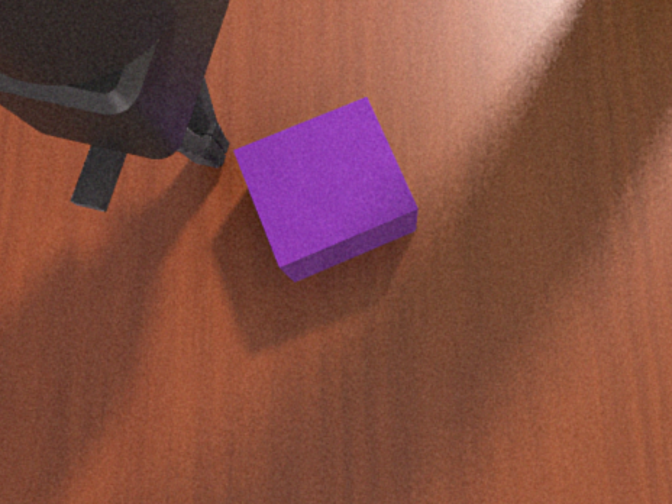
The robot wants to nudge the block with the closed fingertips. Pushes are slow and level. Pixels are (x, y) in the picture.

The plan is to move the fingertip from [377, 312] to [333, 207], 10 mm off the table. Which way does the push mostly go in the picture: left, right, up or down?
up

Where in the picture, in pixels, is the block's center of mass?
[329, 192]

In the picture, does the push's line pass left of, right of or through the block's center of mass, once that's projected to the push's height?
Through it

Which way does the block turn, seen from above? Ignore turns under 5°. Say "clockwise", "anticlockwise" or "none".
none
